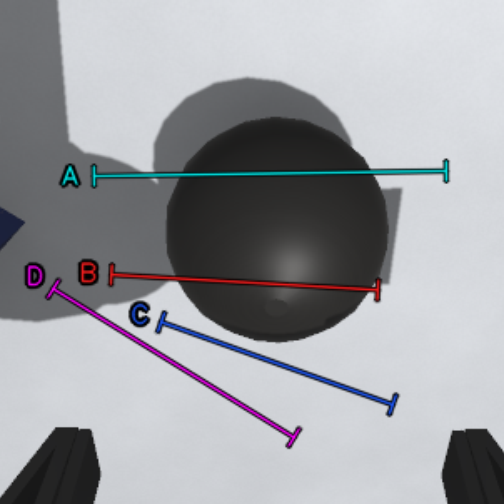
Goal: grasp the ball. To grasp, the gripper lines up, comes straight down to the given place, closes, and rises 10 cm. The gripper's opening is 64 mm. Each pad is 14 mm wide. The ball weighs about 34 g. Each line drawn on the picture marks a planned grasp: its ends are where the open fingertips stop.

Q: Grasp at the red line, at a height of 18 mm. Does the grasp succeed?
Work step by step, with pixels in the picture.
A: Open fingertips: (111, 274) and (377, 289)
Way in: clear.
The fingers overlap it by 24 mm from their tips.
They meet a corner or a slope.
That's too steep for friction to hold.
Answer: No
